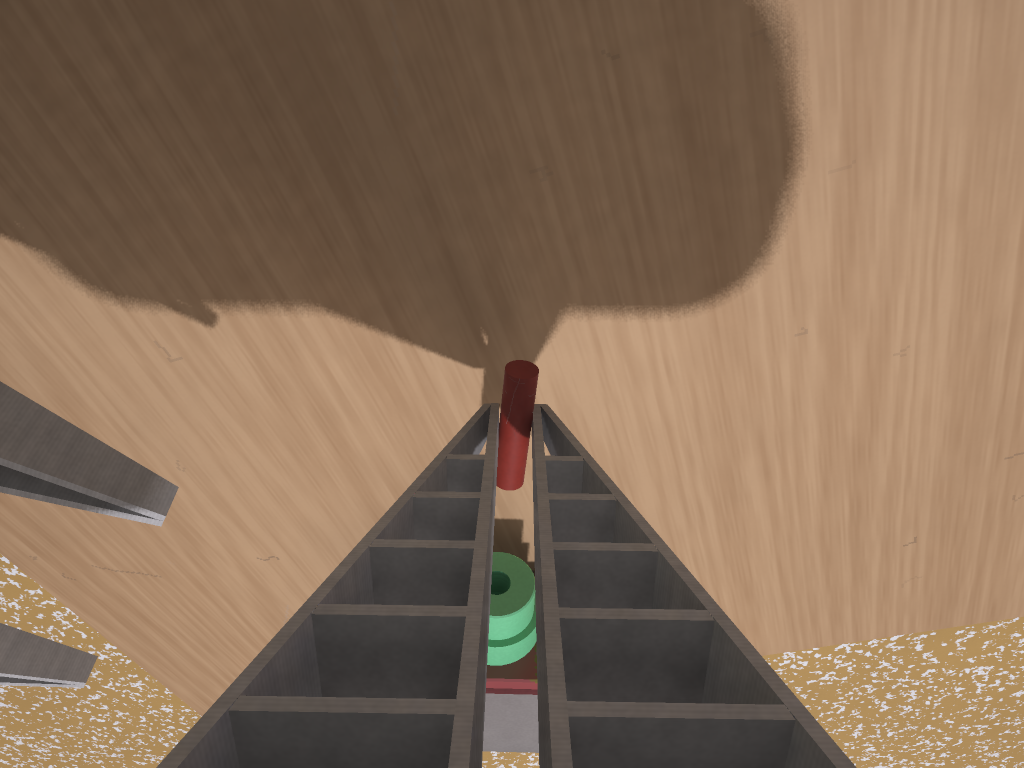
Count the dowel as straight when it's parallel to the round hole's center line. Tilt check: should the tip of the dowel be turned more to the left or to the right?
right

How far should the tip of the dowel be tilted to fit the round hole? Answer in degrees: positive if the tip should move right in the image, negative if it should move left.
+4°

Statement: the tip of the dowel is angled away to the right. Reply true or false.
false

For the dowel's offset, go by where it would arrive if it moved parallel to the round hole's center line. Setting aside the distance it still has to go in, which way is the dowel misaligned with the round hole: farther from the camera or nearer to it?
Nearer

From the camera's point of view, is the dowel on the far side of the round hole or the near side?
The near side

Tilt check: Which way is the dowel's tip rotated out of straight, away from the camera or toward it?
The tip is rotated 4° toward the camera.

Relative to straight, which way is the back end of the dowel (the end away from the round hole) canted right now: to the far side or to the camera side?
Far side

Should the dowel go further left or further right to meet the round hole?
left

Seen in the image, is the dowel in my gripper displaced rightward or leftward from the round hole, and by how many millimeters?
Rightward, 2.2 mm

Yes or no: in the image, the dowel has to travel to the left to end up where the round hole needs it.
Yes
